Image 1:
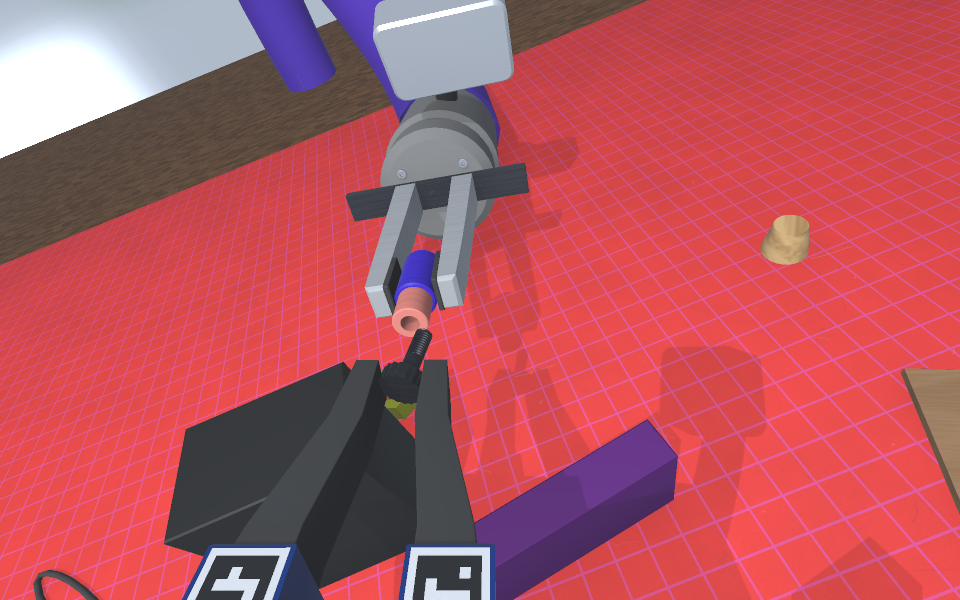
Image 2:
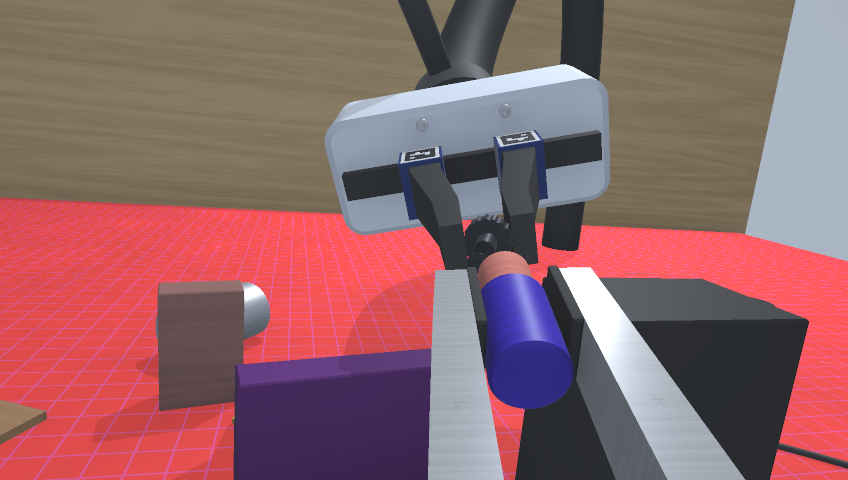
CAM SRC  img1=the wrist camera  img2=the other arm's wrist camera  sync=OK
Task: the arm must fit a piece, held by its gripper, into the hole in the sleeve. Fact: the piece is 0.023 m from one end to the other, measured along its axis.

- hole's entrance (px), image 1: (410, 323)
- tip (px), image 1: (424, 333)
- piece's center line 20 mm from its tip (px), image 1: (403, 382)
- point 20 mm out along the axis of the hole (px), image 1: (400, 363)
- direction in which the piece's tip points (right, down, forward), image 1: [0.21, -0.69, 0.70]
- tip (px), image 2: (478, 263)
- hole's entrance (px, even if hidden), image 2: (503, 273)
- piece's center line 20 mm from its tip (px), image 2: (488, 240)
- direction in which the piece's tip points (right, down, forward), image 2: [-0.24, 0.30, -0.92]
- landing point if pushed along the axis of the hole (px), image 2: (480, 275)
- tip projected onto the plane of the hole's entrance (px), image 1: (426, 322)
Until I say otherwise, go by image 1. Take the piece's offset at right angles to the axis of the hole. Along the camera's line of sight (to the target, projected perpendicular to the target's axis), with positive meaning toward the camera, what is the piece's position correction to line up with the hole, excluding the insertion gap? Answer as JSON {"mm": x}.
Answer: {"mm": -1.9}
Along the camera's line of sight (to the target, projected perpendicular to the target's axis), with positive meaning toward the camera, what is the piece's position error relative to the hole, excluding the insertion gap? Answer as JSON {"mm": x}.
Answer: {"mm": 1.9}
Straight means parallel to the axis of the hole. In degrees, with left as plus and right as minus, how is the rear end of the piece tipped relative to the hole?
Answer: +9.3°
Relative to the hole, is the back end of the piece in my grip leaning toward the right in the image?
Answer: No
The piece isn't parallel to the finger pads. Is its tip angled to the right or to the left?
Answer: right
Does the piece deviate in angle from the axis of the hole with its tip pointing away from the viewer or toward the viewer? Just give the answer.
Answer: toward
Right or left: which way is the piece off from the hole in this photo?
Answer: It's off to the right.
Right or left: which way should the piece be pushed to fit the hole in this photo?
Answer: It should be pushed to the left.
